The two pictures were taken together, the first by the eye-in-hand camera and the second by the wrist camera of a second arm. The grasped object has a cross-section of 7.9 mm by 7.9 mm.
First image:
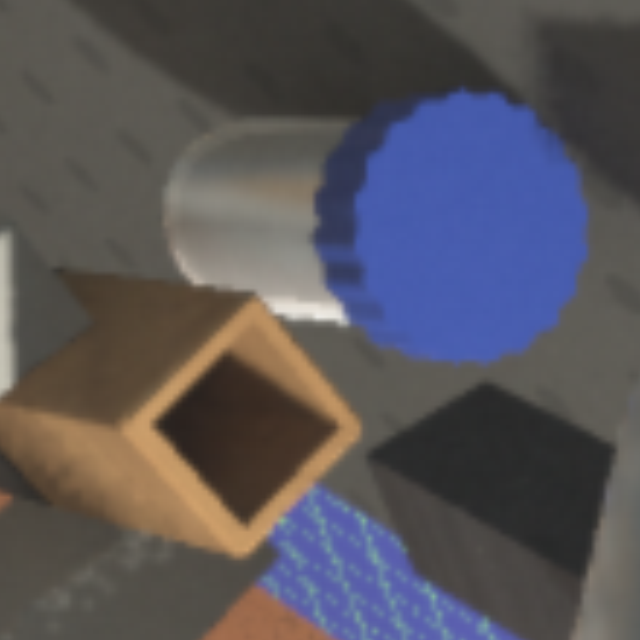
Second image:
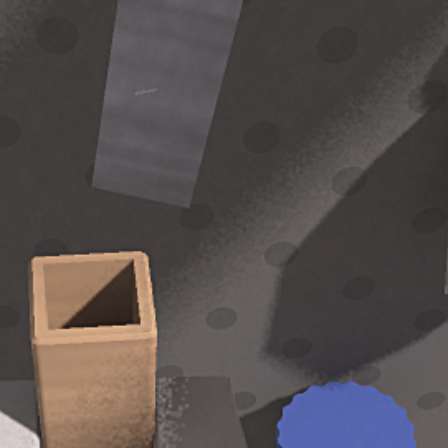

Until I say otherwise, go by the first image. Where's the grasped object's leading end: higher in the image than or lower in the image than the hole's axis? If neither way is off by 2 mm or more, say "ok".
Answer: ok
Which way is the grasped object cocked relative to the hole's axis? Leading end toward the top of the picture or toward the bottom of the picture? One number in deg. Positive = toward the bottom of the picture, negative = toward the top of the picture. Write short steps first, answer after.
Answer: Leading end at (444, 474)
10 mm back along its center line: (547, 532)
If it were straight, that would be at (553, 496)
The difference has a component of 36.6 px toward the bottom of the picture
At about 19.66 px/mm, that's 36.6 / 19.66 = 1.9 mm
Its rear end leans asin(1.9 / 10) = 11° that way, so its leading end points toward the top of the picture
So: -11
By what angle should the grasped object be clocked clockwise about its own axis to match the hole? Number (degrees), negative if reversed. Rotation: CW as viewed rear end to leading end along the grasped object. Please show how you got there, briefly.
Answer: Across its leading end, its midline runs from (392, 507) to (496, 442)
Matched to the hole, that would run from (398, 518) to (490, 431)
So it's rolled about 13° clockwise
So: -13
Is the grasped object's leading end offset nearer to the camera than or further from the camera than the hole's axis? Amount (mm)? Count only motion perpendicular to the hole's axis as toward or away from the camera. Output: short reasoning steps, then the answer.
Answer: The first image: leading end at (444, 474), hole at (248, 425)
The second image: leading end at (146, 166), hole at (90, 293)
Let g be the gap along the axis, d the offset away from the first image's camera, and s the offset downward in the first image
s ≈ 0.5 mm
In the first image it looks 10.4 mm out along the axis: 0.49 g + 0.87 d = 10.4
In the second image it looks 10.0 mm out along the axis: 0.72 g + 0.42 d - 0.56 s = 10.0
Solving: g = 10.9 mm, d = 5.8 mm
So: 5.8 mm further
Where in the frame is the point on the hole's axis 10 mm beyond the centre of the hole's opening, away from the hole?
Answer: (344, 444)
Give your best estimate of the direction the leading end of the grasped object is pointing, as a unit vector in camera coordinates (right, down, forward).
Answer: [-0.66, -0.32, 0.68]
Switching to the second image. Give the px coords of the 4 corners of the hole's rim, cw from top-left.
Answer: (42, 263), (133, 258), (141, 324), (45, 329)
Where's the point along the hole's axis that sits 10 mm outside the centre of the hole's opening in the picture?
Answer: (86, 202)
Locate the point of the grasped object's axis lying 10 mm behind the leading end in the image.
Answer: (166, 66)
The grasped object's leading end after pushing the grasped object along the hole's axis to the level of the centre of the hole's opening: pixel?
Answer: (145, 266)
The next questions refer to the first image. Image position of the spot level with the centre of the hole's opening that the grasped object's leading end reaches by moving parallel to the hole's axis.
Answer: (338, 453)
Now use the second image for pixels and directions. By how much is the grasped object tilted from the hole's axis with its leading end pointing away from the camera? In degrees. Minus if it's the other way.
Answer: 8
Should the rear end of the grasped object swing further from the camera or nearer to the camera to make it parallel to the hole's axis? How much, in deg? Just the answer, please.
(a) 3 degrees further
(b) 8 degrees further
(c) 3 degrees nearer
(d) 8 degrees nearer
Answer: b
